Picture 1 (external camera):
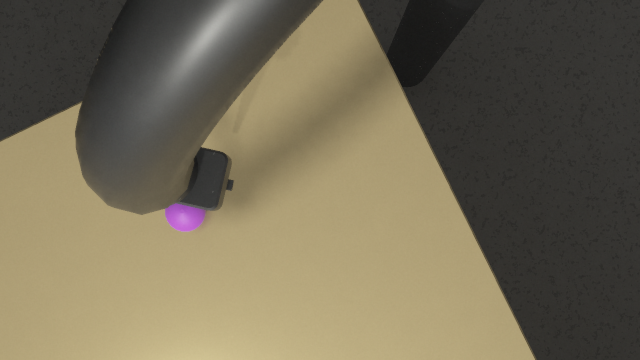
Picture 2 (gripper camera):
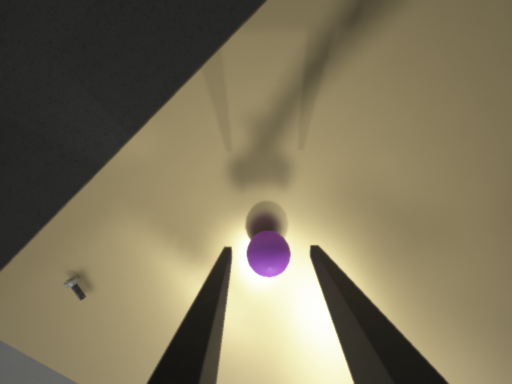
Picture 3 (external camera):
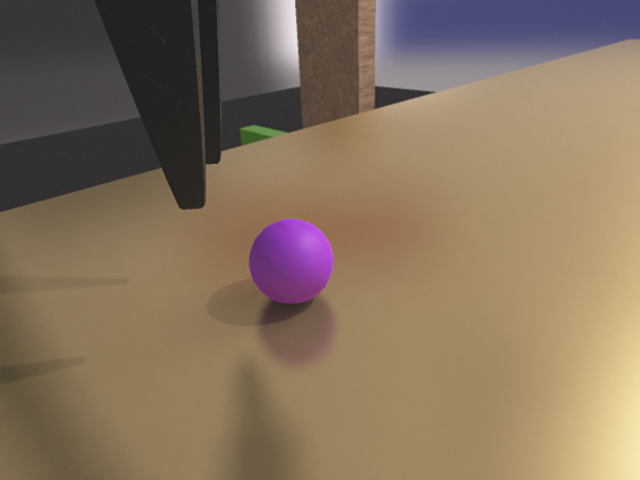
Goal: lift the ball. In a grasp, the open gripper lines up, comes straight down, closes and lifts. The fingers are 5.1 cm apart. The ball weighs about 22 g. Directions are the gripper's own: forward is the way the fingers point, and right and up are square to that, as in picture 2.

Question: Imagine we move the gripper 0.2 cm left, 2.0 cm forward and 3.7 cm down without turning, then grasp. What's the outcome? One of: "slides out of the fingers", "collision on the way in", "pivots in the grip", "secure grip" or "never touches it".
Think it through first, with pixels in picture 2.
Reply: Open fingertips: (235, 275) and (297, 274)
Their height above the table: 4.5 cm
Way in: clear.
Between the pads: nothing. They close 0.4 cm short of it.
Answer: never touches it

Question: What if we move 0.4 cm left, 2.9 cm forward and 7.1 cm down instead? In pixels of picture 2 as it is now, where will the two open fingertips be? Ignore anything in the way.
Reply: (234, 298) and (290, 297)

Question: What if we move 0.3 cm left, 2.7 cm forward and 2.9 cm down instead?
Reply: (233, 261) and (294, 260)

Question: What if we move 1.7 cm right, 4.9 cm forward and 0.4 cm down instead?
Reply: (256, 221) and (313, 220)

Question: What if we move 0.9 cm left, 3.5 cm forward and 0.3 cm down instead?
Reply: (226, 229) and (287, 228)
